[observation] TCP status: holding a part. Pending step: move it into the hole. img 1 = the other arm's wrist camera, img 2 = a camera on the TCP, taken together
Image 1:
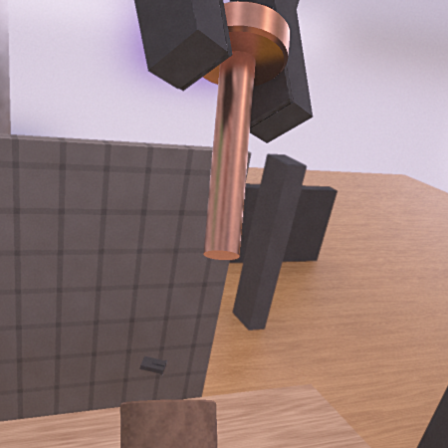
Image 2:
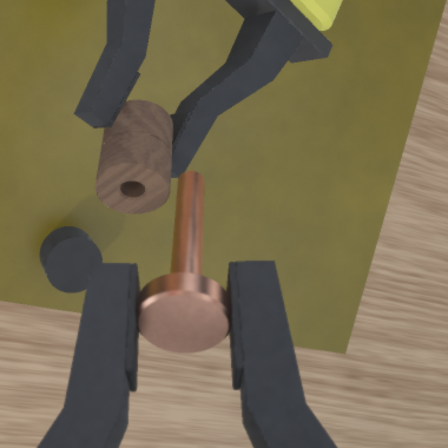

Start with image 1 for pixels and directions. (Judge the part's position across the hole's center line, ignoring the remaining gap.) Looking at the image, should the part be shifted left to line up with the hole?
Yes

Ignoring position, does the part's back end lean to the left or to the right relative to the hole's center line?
Right

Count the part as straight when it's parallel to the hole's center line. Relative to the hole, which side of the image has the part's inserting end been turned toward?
Left

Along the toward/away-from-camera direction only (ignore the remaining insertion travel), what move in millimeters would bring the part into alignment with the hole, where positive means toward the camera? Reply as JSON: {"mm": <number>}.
{"mm": -27}

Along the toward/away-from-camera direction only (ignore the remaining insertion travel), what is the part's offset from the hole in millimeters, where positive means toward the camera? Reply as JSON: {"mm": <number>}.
{"mm": 27}

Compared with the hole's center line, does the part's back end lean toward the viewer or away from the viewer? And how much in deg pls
3.4 degrees toward

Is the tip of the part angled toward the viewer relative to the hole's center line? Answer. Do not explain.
No
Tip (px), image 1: (221, 255)
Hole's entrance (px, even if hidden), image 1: (168, 402)
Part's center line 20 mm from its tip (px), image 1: (232, 122)
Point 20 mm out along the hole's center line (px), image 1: (166, 299)
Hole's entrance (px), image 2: (132, 190)
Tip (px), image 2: (191, 181)
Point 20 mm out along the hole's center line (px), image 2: (125, 258)
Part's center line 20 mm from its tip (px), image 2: (186, 258)
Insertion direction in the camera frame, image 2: [0.01, -0.66, 0.75]
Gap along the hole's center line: 20 mm
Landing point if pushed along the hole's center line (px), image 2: (191, 114)
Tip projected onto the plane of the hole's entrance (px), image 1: (226, 391)

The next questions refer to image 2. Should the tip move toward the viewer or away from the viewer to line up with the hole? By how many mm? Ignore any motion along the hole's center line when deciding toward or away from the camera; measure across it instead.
26 mm away

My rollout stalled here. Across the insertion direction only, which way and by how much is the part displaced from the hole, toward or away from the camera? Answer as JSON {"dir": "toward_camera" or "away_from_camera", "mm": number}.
{"dir": "toward_camera", "mm": 26}
